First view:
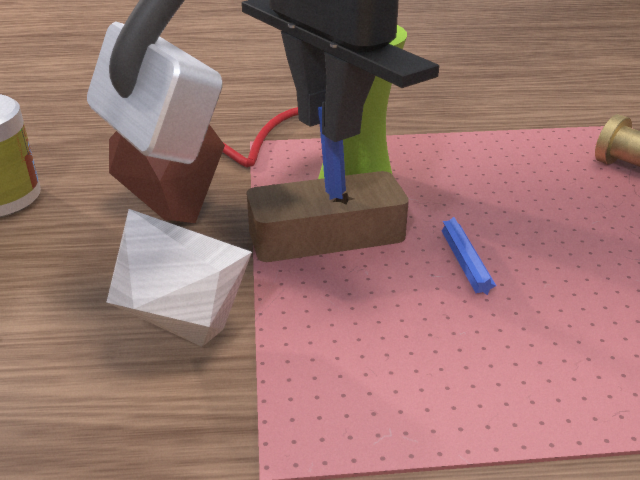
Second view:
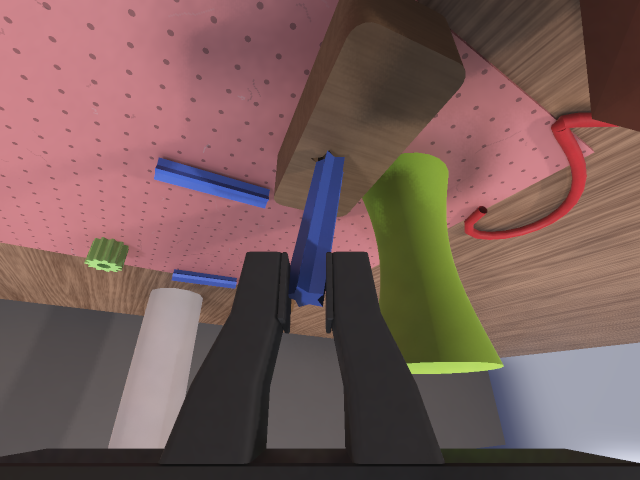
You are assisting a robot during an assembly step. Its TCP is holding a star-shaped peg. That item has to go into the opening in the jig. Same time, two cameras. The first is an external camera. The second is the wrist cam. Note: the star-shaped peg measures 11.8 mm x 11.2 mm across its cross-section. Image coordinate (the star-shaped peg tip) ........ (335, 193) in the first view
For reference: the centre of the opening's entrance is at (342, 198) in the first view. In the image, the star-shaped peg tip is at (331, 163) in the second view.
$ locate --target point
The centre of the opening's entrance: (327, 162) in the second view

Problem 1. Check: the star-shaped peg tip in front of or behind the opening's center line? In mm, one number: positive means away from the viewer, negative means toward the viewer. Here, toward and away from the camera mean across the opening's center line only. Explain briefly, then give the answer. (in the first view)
The first view: leading end at (335, 193), opening at (342, 198)
The second view: leading end at (331, 163), opening at (327, 162)
Let g be the gap along the axis, d the offset away from the first view's camera, and s the offset to the right in the first view
s ≈ -4.1 mm
In the first view it looks 2.8 mm out along the axis: 0.85 g + 0.52 d = 2.8
In the second view it looks 1.7 mm across the axis (right is positive): 0.77 d - 0.64 s = 1.7
Solving: g = 4.0 mm, d = -1.2 mm
Answer: -1.2
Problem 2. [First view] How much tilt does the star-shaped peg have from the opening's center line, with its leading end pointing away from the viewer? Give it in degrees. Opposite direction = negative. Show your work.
If it were straight, the star-shaped peg would be seen about 59° from end-on
It's seen about 46° from end-on
Its back end leans 59 - 46 = 13° toward the viewer, so its leading end points away from the viewer
Answer: 13
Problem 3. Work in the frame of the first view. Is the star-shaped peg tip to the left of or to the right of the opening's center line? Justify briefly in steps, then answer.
Leading end at (335, 193), opening at (342, 198)
Gap along the axis ≈ 4.0 mm
Pushed straight in, it lands at (335, 199)
Its miss has a component of 7.1 px to the left
Scale that way ≈ 1.73 px/mm
Offset = 7.1 / 1.73 = 4.1 mm
Answer: left
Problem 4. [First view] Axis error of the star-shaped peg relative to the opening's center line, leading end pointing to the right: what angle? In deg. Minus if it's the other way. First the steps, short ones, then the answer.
Leading end at (335, 193)
30 mm back along its center line: (332, 154)
If it were straight, that would be at (336, 146)
The difference has a component of 3.4 px to the left
At about 1.82 px/mm, that's 3.4 / 1.82 = 1.9 mm
Its back end leans asin(1.9 / 30) = 4° that way, so its leading end points to the right
Answer: 4
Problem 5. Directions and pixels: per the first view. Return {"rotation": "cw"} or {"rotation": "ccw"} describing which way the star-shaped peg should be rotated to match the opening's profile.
{"rotation": "cw"}
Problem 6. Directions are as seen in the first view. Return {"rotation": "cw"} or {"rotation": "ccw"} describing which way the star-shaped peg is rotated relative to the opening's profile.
{"rotation": "ccw"}
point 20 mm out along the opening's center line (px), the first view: (343, 168)
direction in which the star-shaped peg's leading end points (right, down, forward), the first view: [0.07, 0.67, 0.74]
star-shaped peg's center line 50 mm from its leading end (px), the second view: (311, 266)
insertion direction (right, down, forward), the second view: [0.00, -0.88, 0.47]
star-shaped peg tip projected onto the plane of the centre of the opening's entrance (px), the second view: (331, 156)
